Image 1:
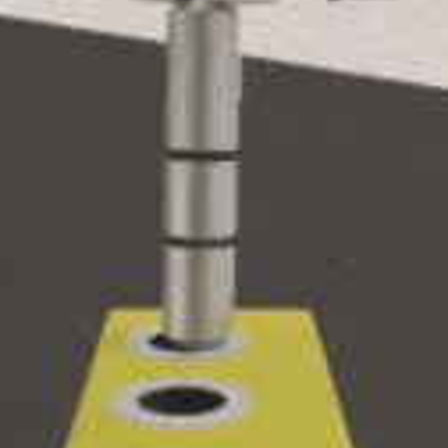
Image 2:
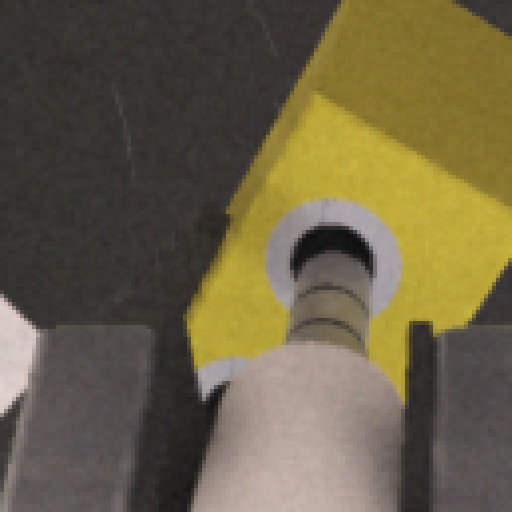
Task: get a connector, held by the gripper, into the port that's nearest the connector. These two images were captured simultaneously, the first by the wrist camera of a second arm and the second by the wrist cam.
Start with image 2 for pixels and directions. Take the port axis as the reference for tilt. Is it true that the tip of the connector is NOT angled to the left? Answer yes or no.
no
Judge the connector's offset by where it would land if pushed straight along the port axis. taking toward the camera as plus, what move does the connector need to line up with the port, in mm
+1.6 mm
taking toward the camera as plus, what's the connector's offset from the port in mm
-1.6 mm
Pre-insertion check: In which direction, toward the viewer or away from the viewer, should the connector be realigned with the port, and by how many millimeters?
Toward the viewer, 1.6 mm
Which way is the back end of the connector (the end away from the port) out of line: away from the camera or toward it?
Toward it
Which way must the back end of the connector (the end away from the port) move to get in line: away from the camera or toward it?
Away from the camera
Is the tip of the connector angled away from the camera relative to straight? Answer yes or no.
yes
